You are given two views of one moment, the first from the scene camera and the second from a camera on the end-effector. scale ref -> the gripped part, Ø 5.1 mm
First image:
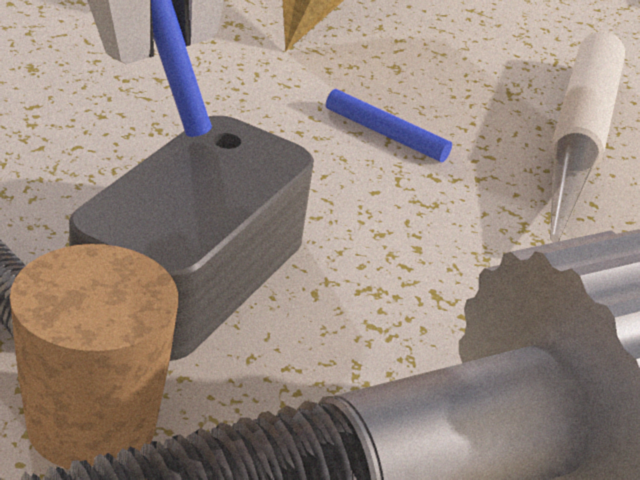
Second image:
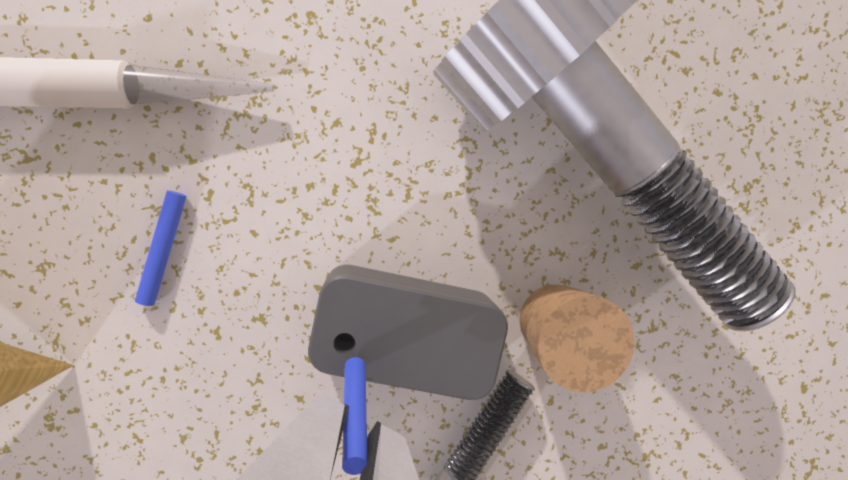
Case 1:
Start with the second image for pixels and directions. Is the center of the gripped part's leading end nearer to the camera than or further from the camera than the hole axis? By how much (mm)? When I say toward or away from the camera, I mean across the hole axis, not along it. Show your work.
The second image: leading end at [355, 365], hole at [344, 343]
The first image: leading end at [198, 129], hole at [227, 140]
Let g be the gap along the axis, d the offset away from the second image's camera, and s the offset to the right in the second image
s ≈ 3.5 mm
In the second image it looks 4.9 mm out along the axis: 0.28 g + 0.96 d - 0.04 s = 4.9
In the first image it looks 1.5 mm out along the axis: 0.84 g + 0.24 d - 0.48 s = 1.5
Solving: g = 2.5 mm, d = 4.5 mm
So: Further, 4.5 mm
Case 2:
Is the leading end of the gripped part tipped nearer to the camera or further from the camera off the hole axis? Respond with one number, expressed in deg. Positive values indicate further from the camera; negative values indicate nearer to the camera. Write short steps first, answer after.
Leading end at [355, 365]
30 mm back along its center line: [354, 461]
If it were straight, that would be at [349, 413]
The difference has a component of 51.1 px further from the camera
At about 4.77 px/mm, that's 51.1 / 4.77 = 10.7 mm
Its back end leans asin(10.7 / 30) = 21° that way, so its leading end points nearer to the camera
So: -21
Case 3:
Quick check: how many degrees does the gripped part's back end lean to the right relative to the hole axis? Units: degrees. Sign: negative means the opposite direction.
5
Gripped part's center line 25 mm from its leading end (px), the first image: [158, 8]
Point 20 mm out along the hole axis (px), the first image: [236, 48]
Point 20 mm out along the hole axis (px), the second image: [339, 369]
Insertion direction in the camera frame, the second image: [-0.10, -0.11, 0.99]
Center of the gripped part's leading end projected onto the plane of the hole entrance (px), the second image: [355, 362]
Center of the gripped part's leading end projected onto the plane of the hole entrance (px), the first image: [197, 141]
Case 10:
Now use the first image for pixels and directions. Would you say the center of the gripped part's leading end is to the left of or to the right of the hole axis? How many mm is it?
Left, 5.6 mm
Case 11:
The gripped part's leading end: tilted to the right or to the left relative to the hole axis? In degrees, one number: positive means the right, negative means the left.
21
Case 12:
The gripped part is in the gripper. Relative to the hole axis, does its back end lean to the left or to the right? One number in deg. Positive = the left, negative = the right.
21
